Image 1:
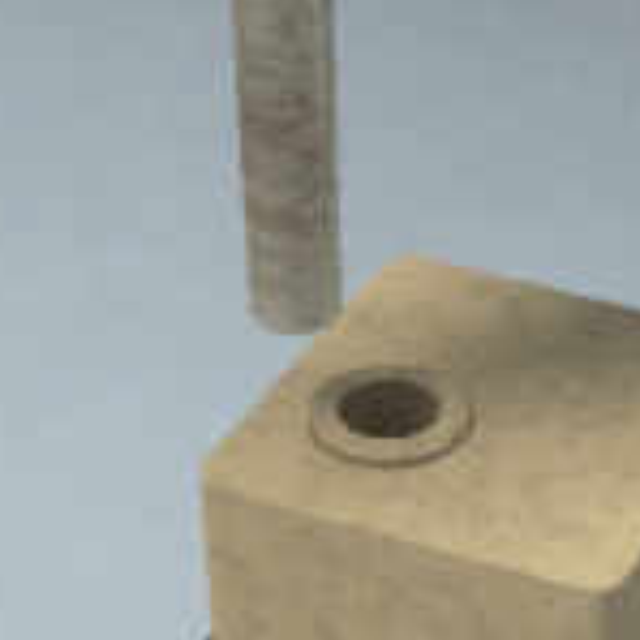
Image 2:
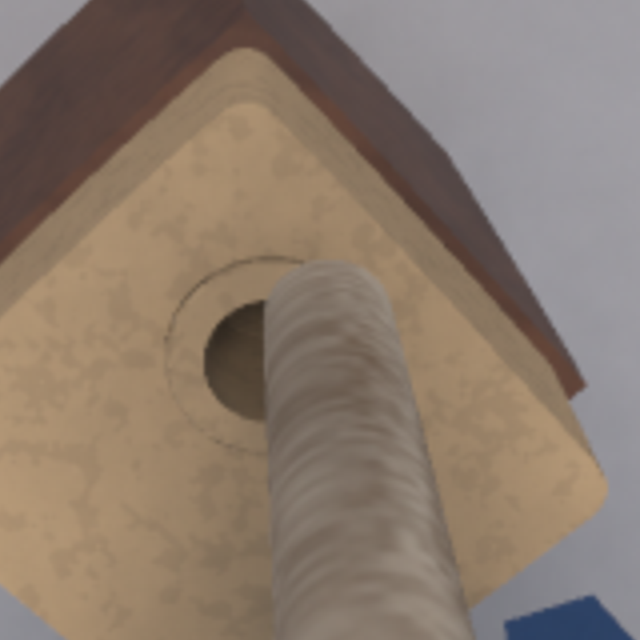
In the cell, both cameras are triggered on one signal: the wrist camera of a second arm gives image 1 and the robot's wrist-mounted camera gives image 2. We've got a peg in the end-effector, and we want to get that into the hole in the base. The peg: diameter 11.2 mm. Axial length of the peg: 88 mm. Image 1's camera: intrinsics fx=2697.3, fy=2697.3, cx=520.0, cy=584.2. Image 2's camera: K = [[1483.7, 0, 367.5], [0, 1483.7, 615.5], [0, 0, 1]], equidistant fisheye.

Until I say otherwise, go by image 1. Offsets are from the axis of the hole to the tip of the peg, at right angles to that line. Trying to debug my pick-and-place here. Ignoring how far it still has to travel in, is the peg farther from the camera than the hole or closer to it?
Farther
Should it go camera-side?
Yes.
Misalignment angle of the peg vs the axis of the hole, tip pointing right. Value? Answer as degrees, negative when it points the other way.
0
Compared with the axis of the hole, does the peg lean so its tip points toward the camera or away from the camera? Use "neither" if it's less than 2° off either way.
neither
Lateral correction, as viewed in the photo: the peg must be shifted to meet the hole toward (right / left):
Right
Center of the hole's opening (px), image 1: [388, 408]
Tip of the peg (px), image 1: [296, 315]
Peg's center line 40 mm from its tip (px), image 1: [282, 14]
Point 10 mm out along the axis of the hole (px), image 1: [387, 341]
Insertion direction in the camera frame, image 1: [-0.01, 0.78, 0.62]
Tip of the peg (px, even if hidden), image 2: [327, 315]
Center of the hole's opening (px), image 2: [270, 362]
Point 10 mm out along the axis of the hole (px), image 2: [272, 404]
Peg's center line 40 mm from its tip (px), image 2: [360, 542]
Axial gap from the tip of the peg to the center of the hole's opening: 13.4 mm
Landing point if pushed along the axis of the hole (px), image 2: [319, 265]
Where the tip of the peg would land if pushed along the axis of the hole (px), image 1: [300, 407]
